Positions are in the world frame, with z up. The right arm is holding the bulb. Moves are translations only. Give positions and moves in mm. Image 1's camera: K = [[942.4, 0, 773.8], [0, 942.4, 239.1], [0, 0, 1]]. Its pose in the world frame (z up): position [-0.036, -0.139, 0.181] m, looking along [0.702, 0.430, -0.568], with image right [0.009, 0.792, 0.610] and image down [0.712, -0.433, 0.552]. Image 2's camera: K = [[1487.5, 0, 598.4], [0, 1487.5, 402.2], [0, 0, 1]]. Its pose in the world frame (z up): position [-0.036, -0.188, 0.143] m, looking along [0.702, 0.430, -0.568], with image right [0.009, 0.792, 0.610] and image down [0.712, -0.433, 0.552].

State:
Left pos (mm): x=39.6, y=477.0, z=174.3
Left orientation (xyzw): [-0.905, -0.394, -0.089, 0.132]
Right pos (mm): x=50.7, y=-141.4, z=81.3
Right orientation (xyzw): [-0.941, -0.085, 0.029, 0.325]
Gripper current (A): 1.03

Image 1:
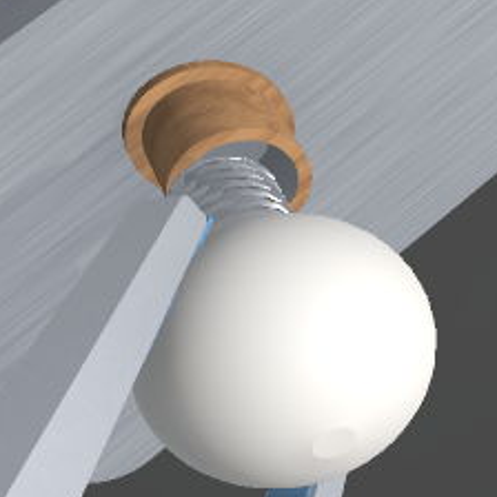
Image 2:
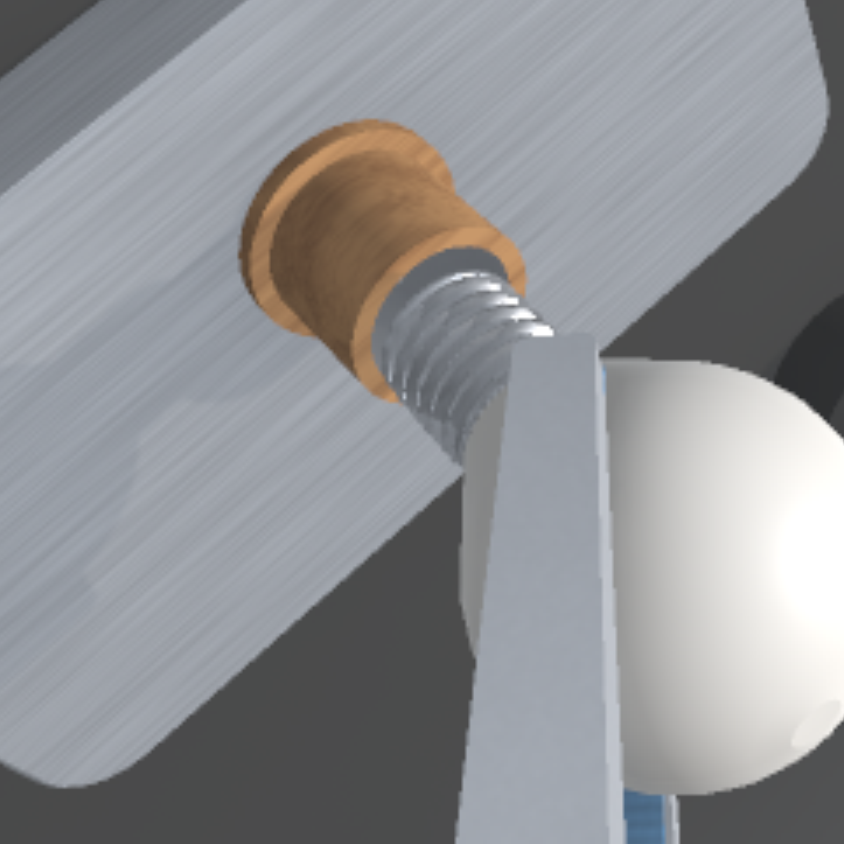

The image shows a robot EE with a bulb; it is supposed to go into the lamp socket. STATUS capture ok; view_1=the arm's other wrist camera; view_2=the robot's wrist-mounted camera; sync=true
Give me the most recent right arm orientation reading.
[-0.941, -0.085, 0.029, 0.325]

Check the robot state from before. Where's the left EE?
x=39.6, y=477.0, z=174.3
